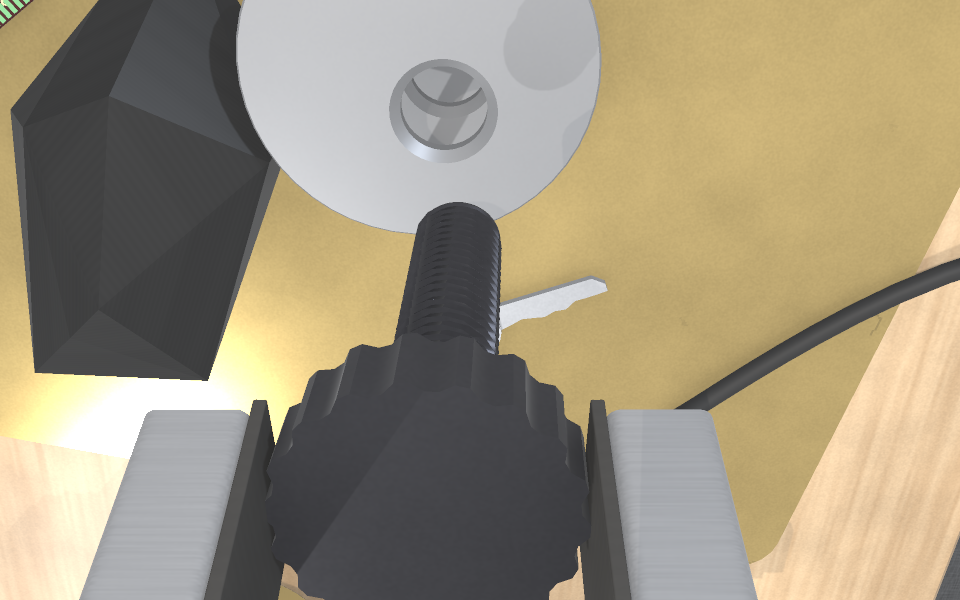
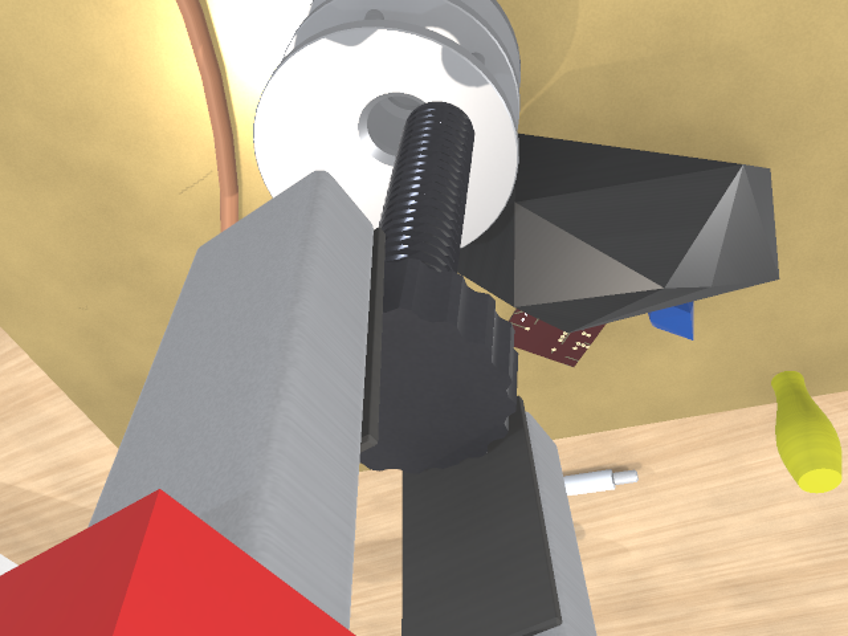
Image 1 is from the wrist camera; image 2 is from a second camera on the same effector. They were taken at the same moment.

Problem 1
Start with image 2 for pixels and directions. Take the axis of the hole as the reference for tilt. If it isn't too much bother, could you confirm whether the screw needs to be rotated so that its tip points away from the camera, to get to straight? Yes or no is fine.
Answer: Yes
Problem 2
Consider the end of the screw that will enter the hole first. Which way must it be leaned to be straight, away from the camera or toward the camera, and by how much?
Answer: Away from the camera, 2°
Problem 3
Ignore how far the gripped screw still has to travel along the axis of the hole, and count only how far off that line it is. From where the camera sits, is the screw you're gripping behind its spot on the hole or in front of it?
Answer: In front
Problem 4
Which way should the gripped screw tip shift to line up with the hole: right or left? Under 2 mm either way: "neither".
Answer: left
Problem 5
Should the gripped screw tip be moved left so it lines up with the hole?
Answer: yes
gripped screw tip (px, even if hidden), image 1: [458, 239]
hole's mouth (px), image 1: [443, 112]
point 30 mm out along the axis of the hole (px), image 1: [436, 174]
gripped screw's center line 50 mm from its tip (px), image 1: [441, 392]
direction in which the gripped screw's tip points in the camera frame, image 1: [0.03, -0.48, 0.88]
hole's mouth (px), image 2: [399, 131]
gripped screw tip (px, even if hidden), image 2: [439, 132]
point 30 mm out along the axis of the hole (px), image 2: [382, 197]
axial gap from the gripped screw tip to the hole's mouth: 21 mm
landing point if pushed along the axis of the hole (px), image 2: [446, 88]
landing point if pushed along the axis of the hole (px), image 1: [461, 191]
